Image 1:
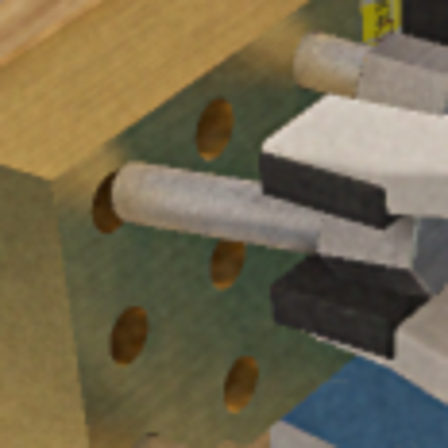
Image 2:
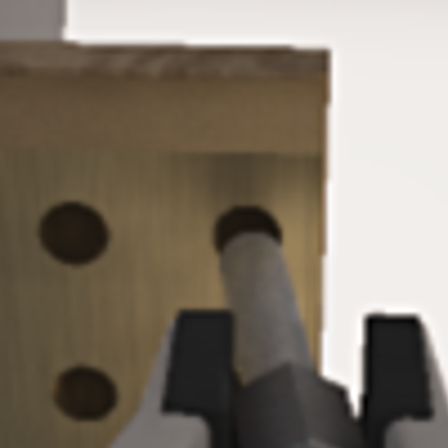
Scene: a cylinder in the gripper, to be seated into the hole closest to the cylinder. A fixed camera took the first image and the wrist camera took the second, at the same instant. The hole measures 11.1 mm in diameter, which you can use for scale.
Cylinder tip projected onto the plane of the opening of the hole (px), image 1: x=123, y=190
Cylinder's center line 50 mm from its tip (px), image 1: x=361, y=231
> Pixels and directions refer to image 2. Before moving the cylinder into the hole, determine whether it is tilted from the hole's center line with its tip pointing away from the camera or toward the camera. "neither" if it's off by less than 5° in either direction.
neither
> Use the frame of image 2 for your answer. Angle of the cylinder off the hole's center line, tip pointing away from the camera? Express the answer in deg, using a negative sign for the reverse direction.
1
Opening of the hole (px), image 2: x=247, y=237
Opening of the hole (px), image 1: x=112, y=202
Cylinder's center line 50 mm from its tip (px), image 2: x=291, y=430
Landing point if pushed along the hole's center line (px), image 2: x=251, y=257
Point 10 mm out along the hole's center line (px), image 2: x=244, y=265
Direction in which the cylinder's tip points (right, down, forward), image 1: [-0.84, -0.21, 0.50]
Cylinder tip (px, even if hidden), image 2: x=251, y=259
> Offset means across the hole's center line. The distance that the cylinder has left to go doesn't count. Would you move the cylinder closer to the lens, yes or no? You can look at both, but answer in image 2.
Yes
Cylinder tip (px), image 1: x=127, y=191
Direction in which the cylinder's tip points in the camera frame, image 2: [-0.14, -0.50, 0.86]
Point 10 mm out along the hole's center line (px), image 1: x=158, y=217
